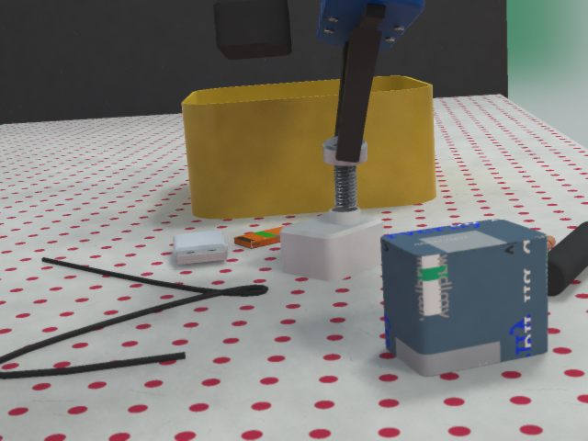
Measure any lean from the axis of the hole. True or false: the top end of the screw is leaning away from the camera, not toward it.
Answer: False
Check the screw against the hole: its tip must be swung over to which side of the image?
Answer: Right
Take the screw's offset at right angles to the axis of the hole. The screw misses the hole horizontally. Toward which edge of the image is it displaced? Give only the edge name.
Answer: right
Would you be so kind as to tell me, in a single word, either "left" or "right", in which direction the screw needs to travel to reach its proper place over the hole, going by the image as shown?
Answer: left
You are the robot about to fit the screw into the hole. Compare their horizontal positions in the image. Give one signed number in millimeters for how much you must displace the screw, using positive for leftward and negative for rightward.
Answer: +0.8 mm
